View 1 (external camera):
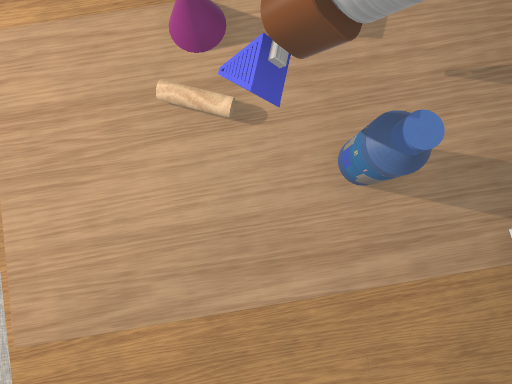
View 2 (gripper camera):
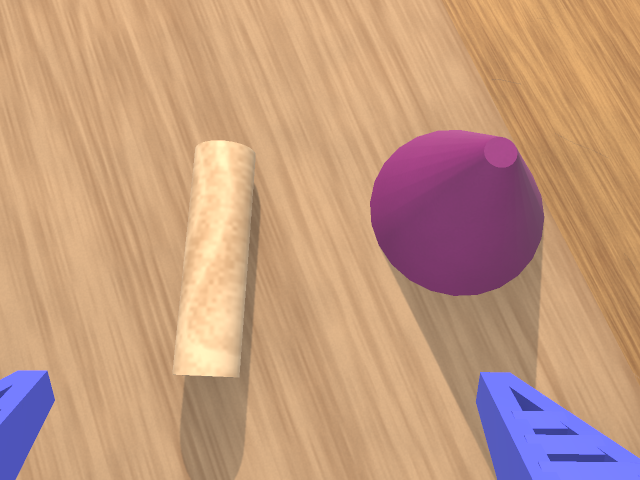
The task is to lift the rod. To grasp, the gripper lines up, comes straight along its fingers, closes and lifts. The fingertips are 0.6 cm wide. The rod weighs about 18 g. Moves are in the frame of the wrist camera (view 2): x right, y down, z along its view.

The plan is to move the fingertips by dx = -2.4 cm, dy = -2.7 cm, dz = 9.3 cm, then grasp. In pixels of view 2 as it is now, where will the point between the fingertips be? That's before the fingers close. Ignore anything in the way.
[217, 232]

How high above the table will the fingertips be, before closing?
2.1 cm

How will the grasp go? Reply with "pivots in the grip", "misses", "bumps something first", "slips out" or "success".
slips out

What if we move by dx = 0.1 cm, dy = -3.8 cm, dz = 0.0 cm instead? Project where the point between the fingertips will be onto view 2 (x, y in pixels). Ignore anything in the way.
[268, 159]

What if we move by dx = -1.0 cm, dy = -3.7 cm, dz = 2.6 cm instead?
[228, 182]
